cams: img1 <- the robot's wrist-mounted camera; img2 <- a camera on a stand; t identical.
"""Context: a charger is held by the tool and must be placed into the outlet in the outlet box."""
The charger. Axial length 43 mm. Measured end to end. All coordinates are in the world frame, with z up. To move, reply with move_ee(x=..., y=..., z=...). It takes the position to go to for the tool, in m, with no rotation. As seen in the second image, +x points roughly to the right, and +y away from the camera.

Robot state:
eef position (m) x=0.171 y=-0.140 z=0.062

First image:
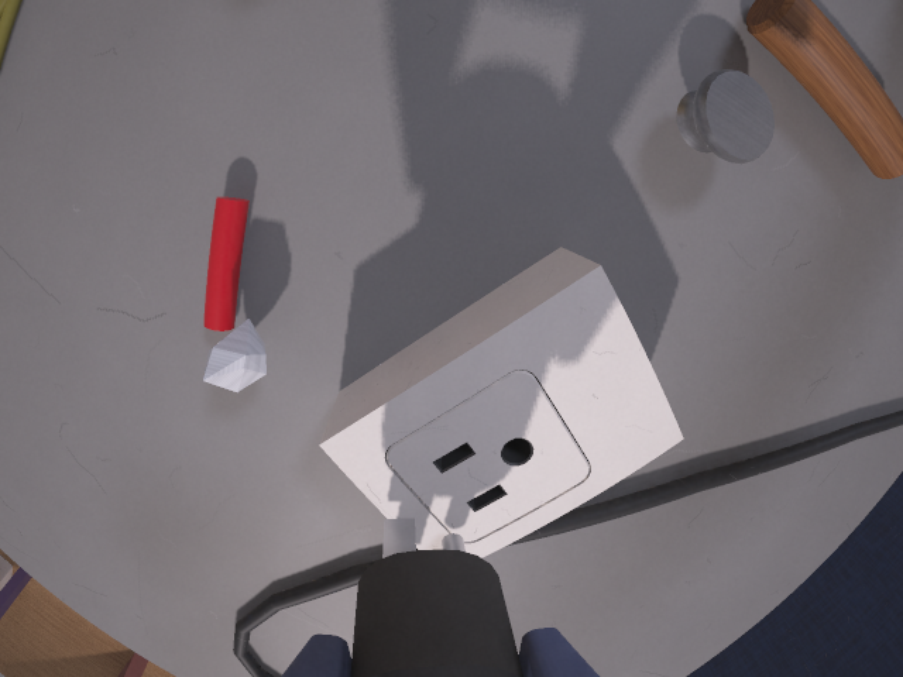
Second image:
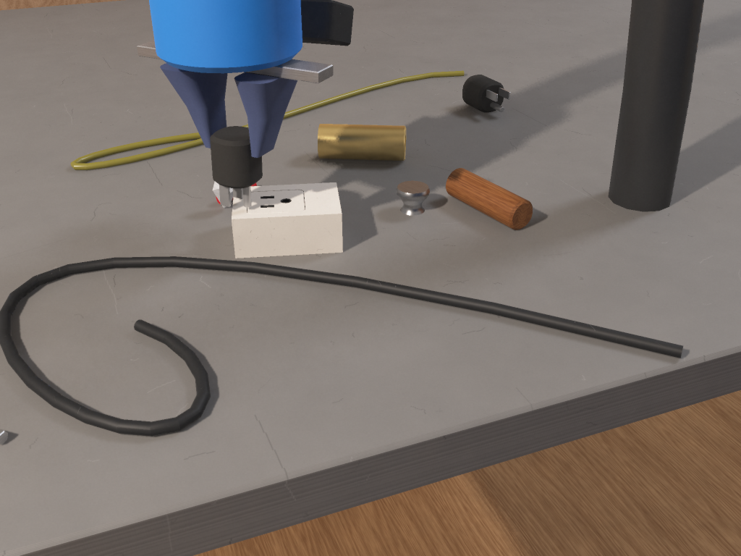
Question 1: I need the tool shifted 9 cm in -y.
move_ee(x=0.171, y=-0.230, z=0.062)
